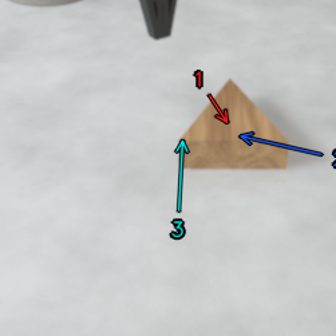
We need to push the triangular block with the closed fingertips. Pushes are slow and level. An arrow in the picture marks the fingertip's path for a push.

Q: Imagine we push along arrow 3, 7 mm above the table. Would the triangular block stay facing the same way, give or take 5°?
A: No
